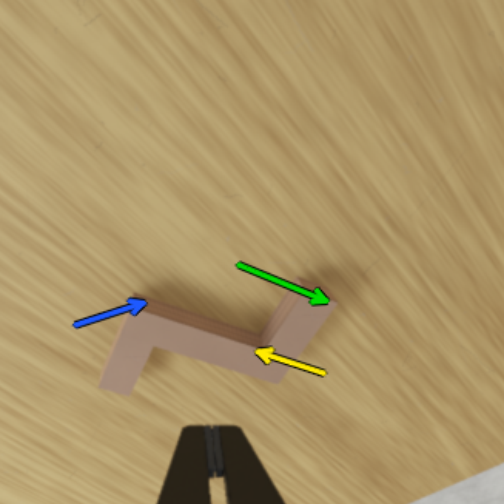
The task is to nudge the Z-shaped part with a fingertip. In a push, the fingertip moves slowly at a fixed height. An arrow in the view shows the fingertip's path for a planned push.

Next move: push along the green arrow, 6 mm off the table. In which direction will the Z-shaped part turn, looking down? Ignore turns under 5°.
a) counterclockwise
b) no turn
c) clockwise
c
